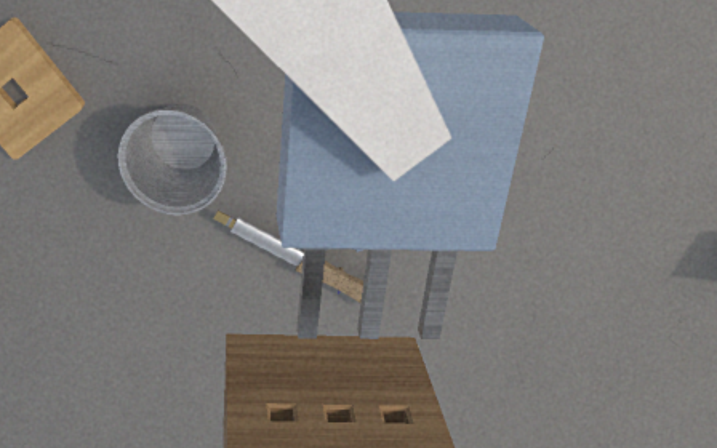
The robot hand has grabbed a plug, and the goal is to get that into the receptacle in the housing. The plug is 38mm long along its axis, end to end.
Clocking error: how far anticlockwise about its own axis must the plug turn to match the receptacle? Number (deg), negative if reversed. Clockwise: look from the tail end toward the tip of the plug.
-1.0

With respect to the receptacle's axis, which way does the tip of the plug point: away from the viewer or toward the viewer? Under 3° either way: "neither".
neither

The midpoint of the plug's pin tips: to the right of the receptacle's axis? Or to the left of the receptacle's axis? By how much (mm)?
2.3 mm right

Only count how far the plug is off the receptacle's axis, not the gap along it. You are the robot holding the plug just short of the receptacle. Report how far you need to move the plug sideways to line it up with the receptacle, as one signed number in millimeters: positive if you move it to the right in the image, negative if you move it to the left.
-2.3 mm

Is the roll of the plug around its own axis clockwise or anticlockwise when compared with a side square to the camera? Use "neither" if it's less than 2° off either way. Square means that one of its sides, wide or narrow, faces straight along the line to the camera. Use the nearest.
anticlockwise

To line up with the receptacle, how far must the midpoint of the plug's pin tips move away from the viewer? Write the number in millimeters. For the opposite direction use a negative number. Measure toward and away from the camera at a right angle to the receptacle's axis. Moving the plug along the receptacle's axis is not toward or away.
0.2

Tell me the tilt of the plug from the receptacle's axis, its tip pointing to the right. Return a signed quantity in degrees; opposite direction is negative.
0.0
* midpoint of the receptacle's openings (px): (339, 413)
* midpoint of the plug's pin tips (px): (367, 334)
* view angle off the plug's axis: 60.2°
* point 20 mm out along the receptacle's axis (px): (355, 285)
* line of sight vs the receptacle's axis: 54.7°
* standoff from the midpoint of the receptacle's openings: 13.3 mm
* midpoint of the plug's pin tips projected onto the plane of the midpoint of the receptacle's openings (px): (355, 416)
